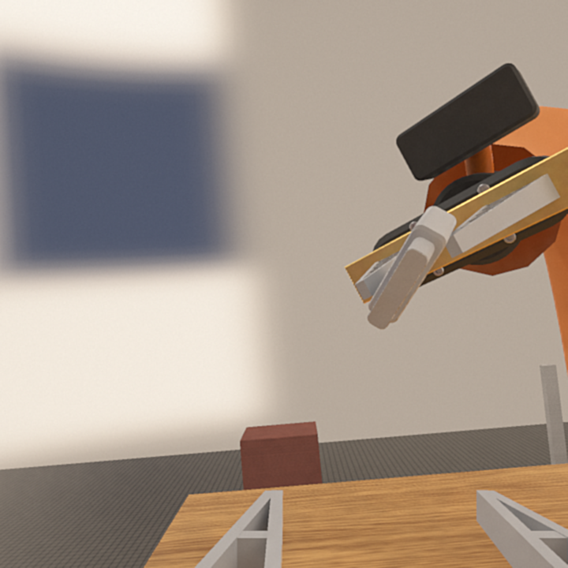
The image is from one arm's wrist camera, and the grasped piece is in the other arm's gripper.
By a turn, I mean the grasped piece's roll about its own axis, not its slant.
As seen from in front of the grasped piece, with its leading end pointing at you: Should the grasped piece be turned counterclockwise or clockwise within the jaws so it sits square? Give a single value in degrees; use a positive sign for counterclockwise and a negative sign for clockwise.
-30.5

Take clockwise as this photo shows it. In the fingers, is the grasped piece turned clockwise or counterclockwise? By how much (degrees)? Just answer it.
30.5° counterclockwise

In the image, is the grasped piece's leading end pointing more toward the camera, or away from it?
Toward

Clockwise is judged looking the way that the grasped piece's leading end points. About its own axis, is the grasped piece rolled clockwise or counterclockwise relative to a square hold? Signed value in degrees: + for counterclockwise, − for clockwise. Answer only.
-30.5

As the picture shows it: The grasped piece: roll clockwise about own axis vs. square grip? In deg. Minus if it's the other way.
-30.5
